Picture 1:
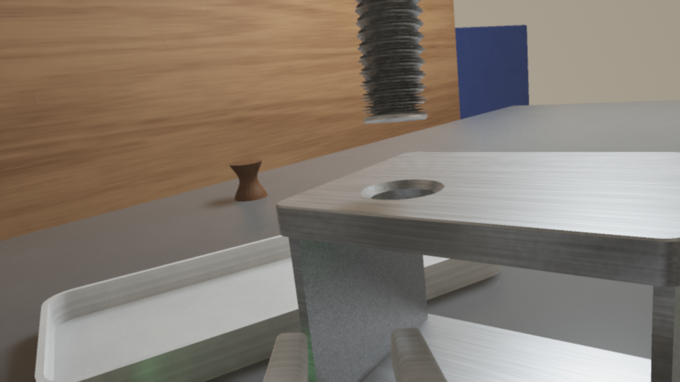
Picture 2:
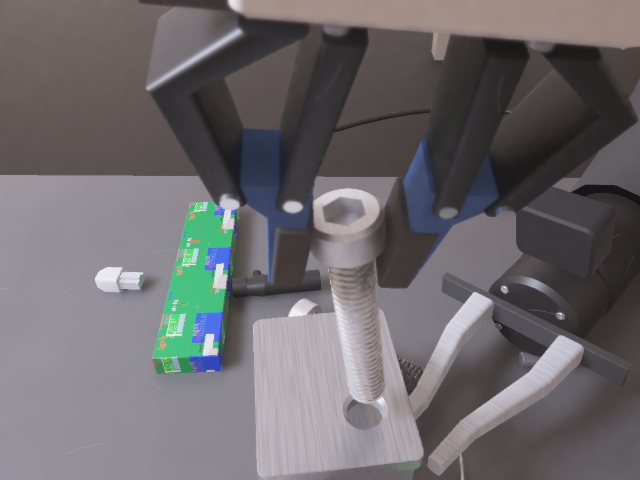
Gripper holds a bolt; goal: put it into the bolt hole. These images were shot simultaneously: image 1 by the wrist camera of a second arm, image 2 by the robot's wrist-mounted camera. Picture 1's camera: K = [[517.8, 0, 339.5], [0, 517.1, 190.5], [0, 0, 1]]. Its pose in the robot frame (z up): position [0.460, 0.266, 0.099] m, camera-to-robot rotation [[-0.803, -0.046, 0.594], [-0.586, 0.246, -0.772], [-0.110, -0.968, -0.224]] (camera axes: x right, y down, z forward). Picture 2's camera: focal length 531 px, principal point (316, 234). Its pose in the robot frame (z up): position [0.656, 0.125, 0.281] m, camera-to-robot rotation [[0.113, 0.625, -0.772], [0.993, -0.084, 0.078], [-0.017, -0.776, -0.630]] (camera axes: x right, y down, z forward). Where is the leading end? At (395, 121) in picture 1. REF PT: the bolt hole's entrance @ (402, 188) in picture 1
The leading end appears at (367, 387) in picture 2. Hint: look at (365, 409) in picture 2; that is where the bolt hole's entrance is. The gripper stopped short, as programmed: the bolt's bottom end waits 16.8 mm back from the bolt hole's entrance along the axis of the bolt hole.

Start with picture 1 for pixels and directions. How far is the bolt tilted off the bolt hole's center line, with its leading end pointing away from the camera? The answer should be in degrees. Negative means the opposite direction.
-7.4
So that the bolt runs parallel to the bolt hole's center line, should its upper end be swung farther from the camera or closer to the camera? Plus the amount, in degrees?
Closer, 7.4°
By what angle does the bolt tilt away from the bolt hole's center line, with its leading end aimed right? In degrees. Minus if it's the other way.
-1.5
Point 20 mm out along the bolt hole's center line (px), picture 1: (395, 107)
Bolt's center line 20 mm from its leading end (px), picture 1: (390, 35)
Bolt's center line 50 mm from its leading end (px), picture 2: (357, 314)
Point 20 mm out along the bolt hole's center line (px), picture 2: (367, 382)
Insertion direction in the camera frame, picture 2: [0.02, 0.78, 0.63]
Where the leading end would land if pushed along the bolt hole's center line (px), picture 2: (365, 409)
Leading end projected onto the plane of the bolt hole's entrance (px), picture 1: (401, 189)
